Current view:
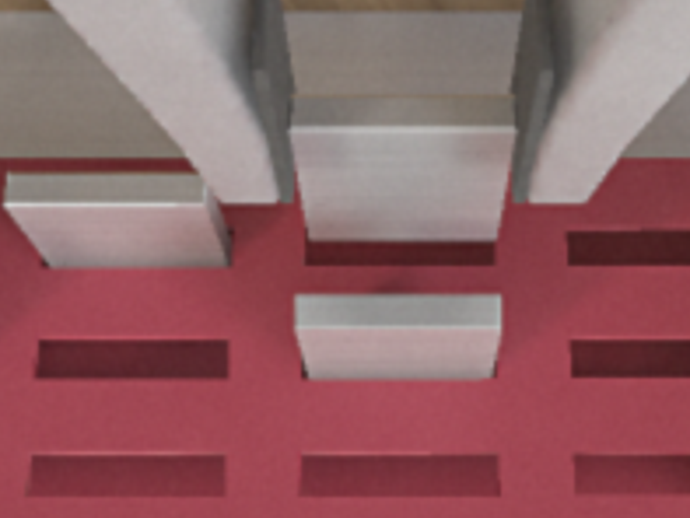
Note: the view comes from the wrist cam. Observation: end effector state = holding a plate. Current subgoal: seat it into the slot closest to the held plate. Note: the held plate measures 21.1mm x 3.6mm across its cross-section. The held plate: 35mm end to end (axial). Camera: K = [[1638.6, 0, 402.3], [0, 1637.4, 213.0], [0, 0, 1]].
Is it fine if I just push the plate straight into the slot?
Yes. It's lined up and straight, so slide it straight in.
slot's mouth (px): [399, 246]
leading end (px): [402, 225]
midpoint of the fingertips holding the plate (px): [402, 145]
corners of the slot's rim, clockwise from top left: [304, 225], [495, 225], [496, 266], [303, 266]
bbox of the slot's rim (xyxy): [303, 225, 496, 266]
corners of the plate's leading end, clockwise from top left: [310, 210], [495, 210], [495, 240], [309, 240]
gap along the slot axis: 7 mm
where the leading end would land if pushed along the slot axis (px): [403, 242]
